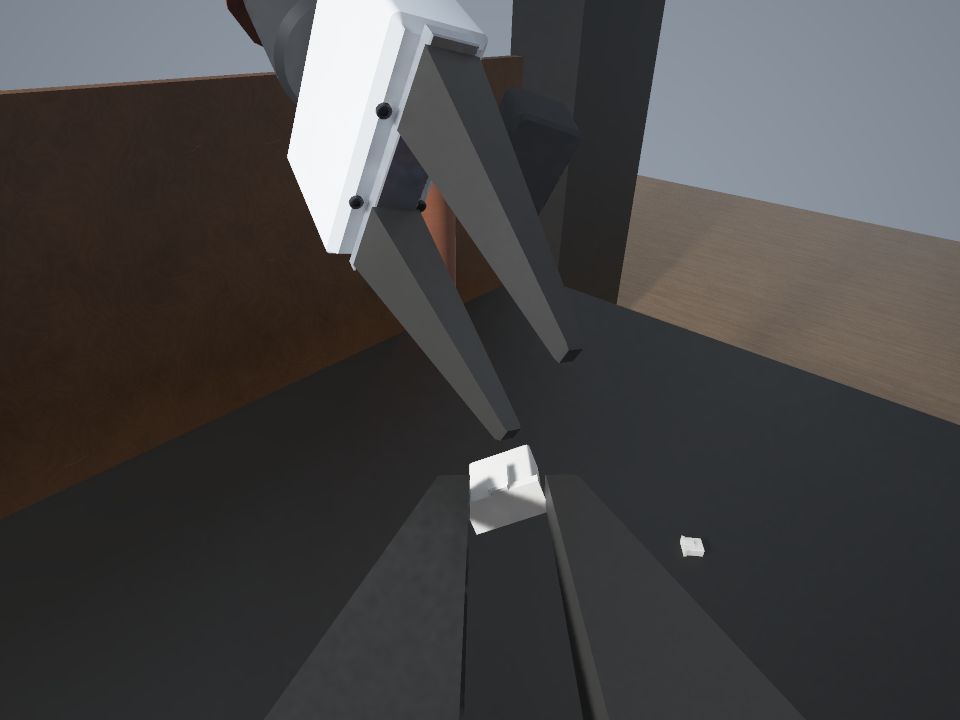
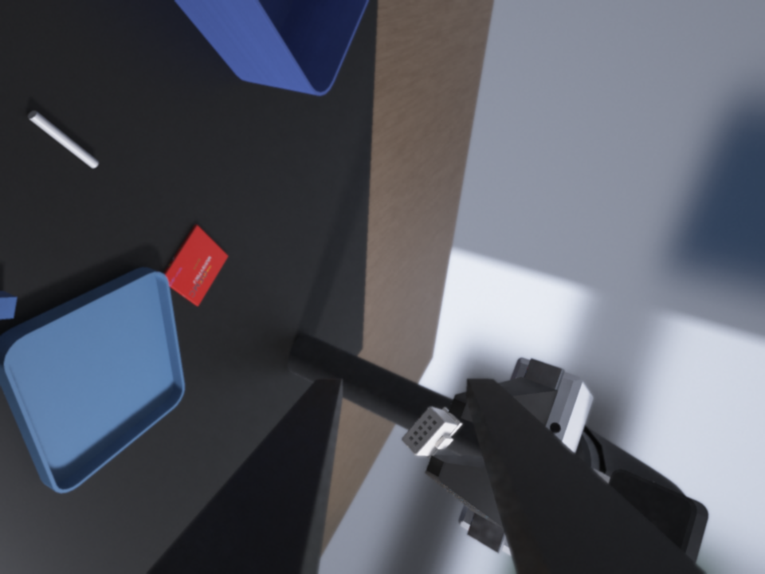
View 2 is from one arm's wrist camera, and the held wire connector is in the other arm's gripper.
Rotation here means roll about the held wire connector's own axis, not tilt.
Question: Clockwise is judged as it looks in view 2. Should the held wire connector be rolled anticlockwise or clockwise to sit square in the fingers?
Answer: Anticlockwise
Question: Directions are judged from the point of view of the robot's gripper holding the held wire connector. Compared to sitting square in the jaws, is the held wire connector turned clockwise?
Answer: No
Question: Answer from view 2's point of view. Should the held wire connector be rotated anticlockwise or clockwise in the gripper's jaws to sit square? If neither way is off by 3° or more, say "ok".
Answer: Anticlockwise
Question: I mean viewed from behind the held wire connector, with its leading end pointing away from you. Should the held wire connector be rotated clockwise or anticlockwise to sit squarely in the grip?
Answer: Clockwise
